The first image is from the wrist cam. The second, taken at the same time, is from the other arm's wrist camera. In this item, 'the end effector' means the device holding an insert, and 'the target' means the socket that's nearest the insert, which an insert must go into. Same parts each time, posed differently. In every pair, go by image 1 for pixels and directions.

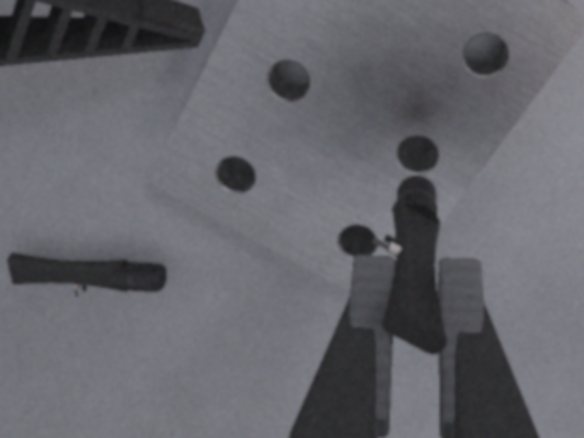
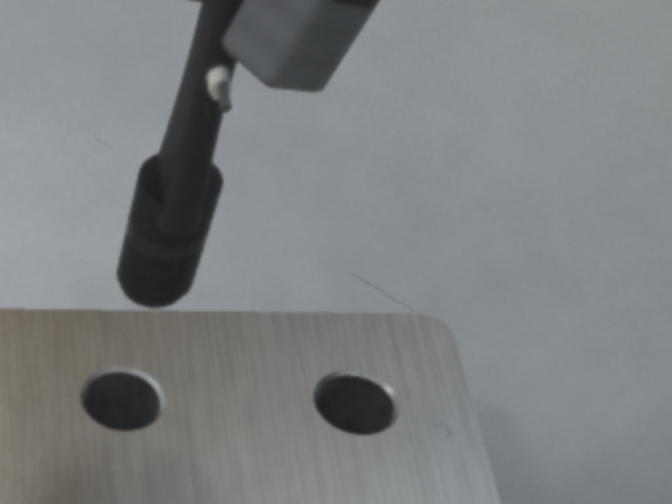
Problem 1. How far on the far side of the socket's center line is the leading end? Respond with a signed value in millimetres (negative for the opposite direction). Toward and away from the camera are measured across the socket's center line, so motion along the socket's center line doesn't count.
0
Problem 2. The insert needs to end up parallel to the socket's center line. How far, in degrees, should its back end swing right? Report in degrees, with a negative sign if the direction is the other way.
0
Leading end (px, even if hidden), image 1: (416, 190)
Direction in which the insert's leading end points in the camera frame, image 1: [0.09, -0.36, 0.93]

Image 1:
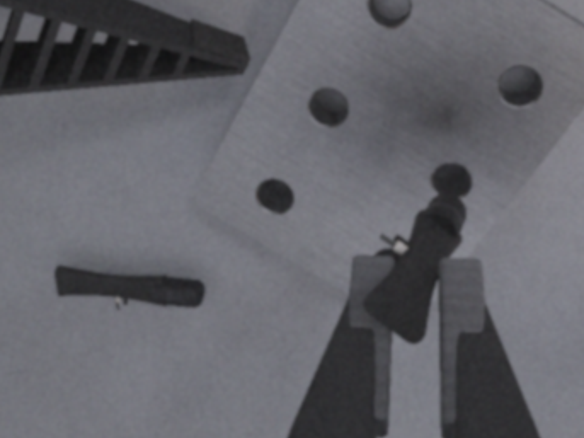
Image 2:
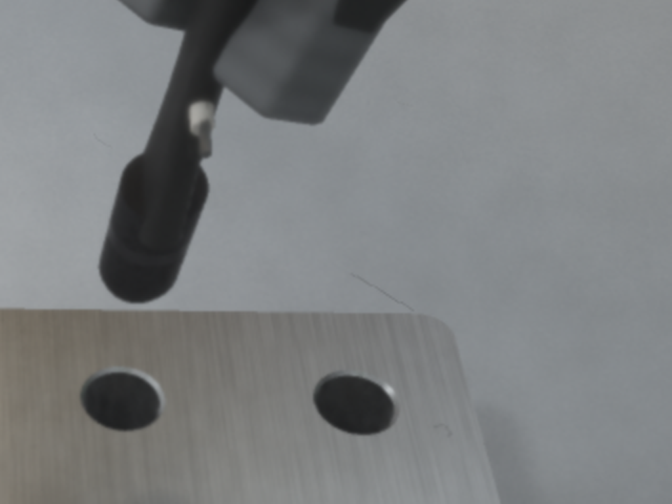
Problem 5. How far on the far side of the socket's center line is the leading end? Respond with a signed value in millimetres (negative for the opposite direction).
-4
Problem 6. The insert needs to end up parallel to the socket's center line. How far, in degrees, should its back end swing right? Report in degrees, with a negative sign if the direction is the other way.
9
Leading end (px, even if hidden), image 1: (448, 209)
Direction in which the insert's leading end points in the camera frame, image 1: [0.30, -0.22, 0.93]

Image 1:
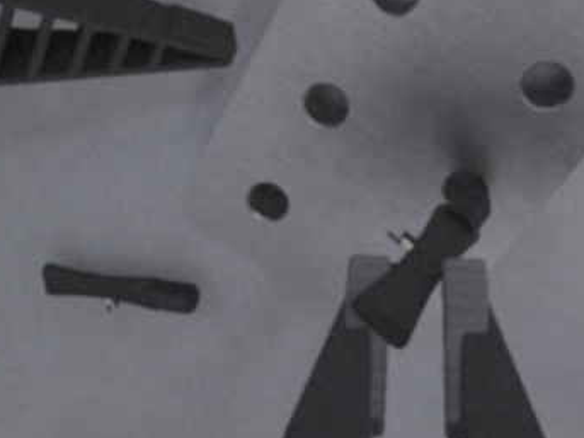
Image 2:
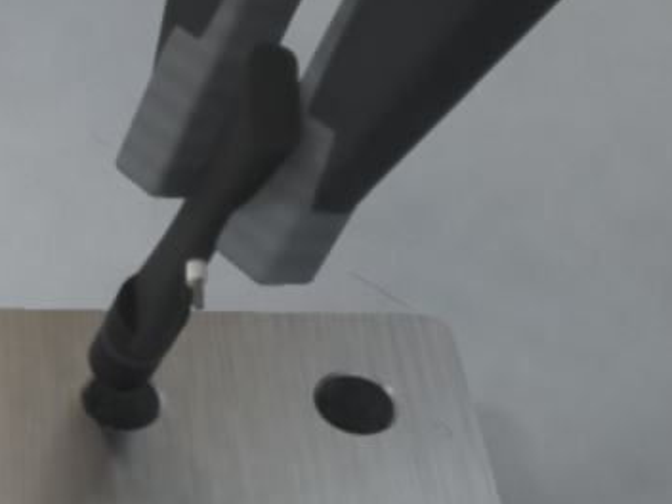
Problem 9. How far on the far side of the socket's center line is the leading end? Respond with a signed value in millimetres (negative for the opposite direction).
0
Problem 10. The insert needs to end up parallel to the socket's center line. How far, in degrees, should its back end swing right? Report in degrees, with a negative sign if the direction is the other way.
16
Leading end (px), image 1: (473, 202)
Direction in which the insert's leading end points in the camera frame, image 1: [0.46, -0.29, 0.84]

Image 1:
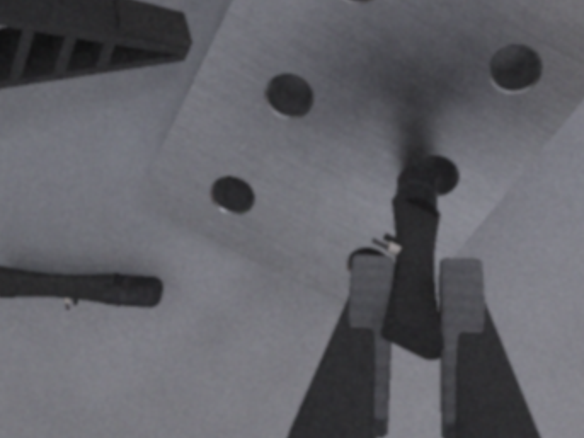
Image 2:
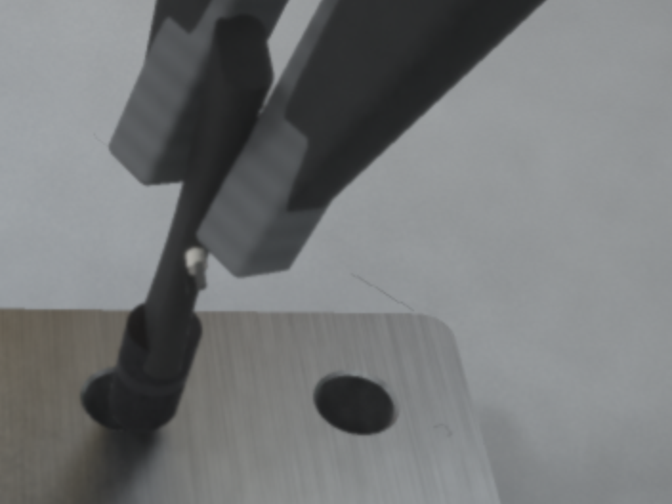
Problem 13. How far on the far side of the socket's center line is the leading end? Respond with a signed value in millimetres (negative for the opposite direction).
-1
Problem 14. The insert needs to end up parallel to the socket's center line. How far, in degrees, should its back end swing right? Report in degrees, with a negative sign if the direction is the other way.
0
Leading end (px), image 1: (416, 178)
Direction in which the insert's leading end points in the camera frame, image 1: [0.09, -0.45, 0.89]
